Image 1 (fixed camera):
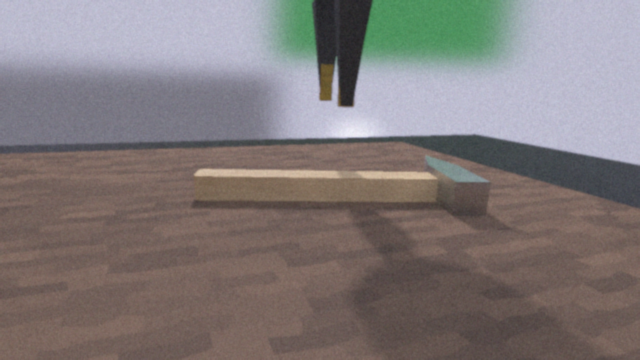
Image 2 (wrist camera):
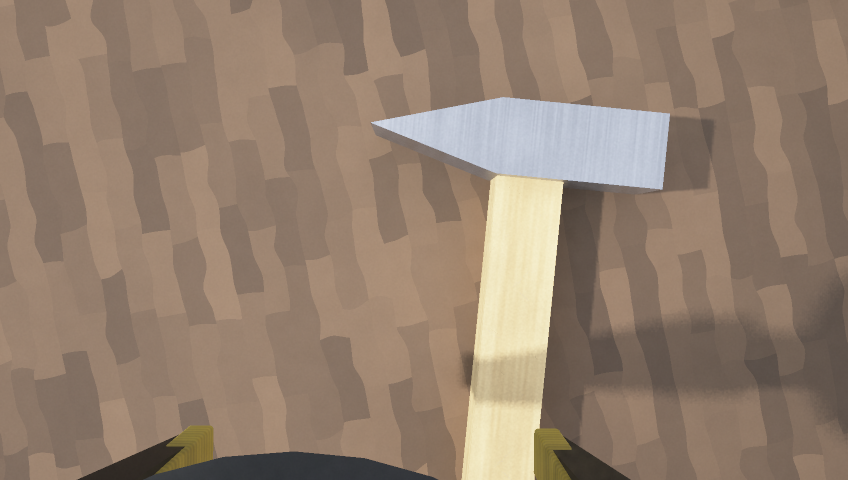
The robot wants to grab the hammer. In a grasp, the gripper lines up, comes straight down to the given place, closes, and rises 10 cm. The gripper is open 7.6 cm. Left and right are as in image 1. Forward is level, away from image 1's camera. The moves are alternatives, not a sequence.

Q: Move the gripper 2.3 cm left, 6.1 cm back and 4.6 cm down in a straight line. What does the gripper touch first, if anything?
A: Nothing

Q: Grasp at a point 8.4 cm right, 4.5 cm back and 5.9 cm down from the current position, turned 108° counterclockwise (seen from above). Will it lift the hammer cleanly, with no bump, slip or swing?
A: Yes

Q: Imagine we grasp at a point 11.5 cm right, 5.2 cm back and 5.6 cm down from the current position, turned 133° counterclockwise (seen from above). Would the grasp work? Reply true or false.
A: false

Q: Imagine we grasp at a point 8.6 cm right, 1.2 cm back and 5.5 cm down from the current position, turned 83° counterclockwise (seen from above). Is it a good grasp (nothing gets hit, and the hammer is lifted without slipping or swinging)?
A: Yes.

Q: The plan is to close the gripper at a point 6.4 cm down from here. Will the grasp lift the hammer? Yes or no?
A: No

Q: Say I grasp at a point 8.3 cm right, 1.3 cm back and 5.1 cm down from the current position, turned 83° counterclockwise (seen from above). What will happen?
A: It's held firmly, and lifts cleanly.
